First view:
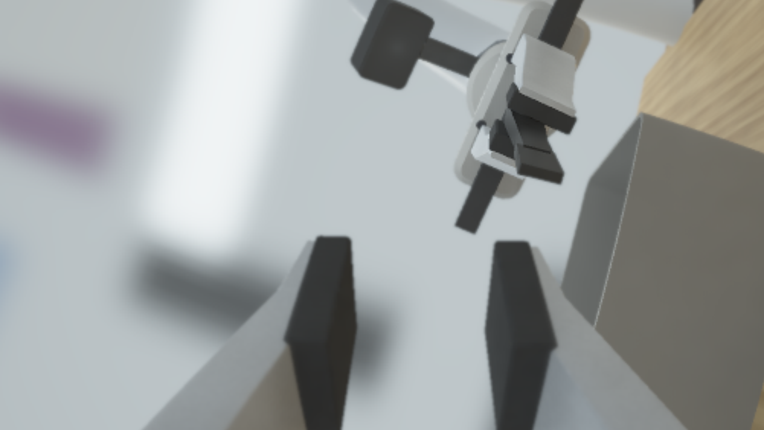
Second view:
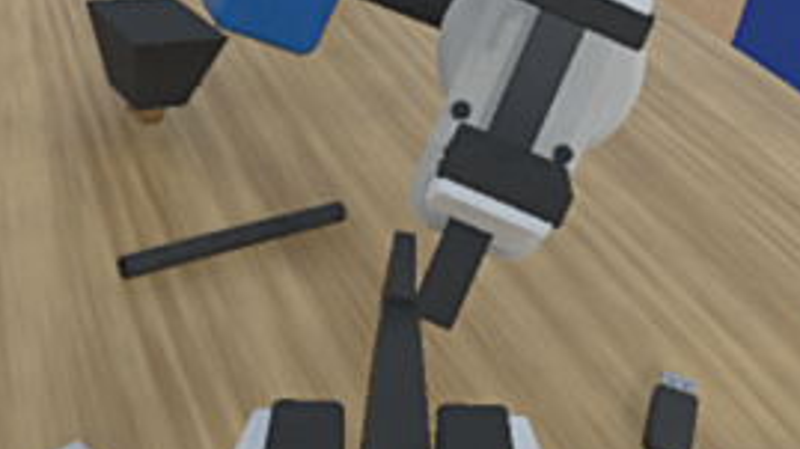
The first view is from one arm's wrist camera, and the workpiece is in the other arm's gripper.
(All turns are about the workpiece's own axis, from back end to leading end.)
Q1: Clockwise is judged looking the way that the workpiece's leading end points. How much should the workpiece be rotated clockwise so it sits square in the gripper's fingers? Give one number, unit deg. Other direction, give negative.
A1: -10
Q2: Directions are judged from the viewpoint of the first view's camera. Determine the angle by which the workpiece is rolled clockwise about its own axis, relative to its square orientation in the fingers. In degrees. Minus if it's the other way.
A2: -10
